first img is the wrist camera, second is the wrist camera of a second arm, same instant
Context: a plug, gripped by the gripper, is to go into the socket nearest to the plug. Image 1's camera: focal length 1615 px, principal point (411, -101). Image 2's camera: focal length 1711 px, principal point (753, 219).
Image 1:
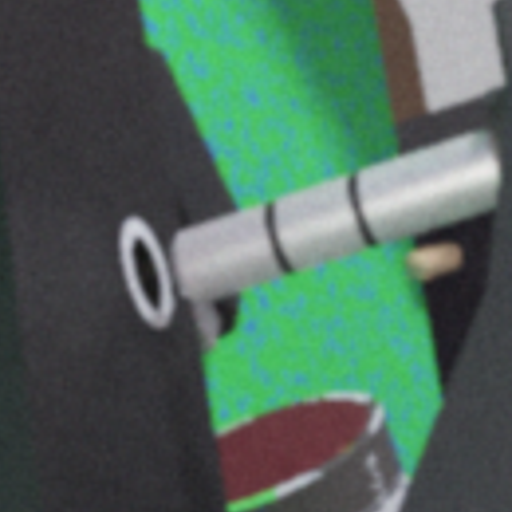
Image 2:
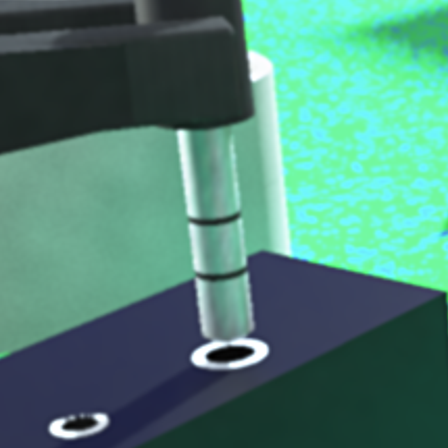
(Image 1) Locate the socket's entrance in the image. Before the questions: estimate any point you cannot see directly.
(146, 273)
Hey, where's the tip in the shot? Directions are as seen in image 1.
(181, 271)
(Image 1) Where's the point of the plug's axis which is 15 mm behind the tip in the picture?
(343, 217)
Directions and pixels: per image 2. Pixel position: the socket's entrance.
(230, 354)
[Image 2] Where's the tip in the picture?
(229, 336)
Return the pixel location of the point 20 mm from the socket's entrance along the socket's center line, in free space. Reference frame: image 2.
(214, 211)
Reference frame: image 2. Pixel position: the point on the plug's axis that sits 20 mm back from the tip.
(212, 192)
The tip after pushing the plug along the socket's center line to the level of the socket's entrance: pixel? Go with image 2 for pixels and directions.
(231, 356)
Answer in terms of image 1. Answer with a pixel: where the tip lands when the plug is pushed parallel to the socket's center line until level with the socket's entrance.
(151, 280)
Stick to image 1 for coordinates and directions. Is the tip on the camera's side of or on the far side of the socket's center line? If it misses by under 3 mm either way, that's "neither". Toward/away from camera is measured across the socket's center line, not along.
neither
